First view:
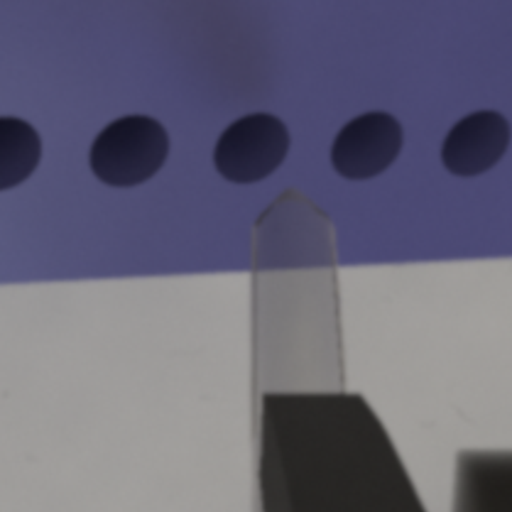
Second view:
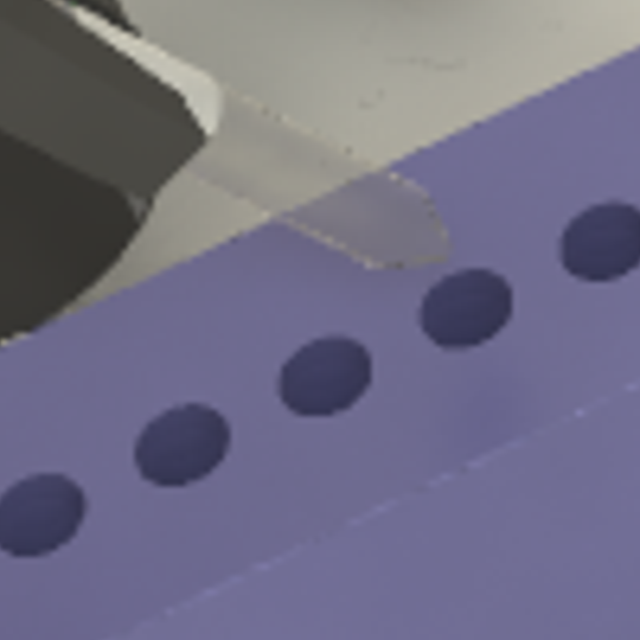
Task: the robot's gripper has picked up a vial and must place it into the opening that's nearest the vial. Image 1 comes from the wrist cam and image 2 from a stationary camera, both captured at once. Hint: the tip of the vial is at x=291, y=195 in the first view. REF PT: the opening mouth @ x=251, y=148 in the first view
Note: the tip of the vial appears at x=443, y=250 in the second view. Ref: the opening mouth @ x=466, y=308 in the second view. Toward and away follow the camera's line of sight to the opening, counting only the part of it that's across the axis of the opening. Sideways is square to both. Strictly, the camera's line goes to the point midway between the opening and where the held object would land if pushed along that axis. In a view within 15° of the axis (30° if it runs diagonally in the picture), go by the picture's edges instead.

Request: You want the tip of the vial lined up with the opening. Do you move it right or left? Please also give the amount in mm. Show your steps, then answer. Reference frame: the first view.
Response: Tip at x=291, y=195, opening at x=251, y=148
Gap along the axis ≈ 9.6 mm
Pushed straight in, it lands at x=256, y=148
Its miss has a component of 3.7 px right
Scale that way ≈ 9.38 px/mm
Offset = 3.7 / 9.38 = 0.4 mm
Final answer: Left, 0.4 mm
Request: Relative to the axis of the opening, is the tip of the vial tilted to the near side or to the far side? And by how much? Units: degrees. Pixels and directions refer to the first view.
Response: Far side, 13°
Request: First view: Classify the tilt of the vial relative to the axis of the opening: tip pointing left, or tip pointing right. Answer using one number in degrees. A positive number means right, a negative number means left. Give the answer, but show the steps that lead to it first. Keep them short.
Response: Tip at x=291, y=195
20 mm back along its center line: x=296, y=313
If it were straight, that would be at x=376, y=310
The difference has a component of 66.8 px left
At about 10.9 px/mm, that's 66.8 / 10.9 = 6.1 mm
Its back end leans asin(6.1 / 20) = 18° that way, so its tip points right
Final answer: +18
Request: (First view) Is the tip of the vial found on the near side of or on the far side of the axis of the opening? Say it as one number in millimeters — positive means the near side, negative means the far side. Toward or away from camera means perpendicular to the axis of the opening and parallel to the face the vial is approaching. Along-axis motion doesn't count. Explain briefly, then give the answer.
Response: The first view: tip at x=291, y=195, opening at x=251, y=148
The second view: tip at x=443, y=250, opening at x=466, y=308
Let g be the gap along the axis, d the offset away from the first view's camera, and s the offset to the right in the first view
s ≈ 0.4 mm
In the first view it looks 6.3 mm out along the axis: 0.63 g + 0.78 d = 6.3
In the second view it looks 5.7 mm out along the axis: 0.6 g - 0.6 d + 0.53 s = 5.7
Solving: g = 9.5 mm, d = 0.4 mm
Final answer: -0.4
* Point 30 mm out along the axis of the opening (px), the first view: x=373, y=313
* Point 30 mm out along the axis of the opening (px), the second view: x=374, y=129
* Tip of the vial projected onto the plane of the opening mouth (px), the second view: x=471, y=306
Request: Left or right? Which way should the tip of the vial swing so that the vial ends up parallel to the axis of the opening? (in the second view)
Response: Left
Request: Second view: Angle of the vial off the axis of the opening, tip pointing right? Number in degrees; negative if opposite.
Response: +22
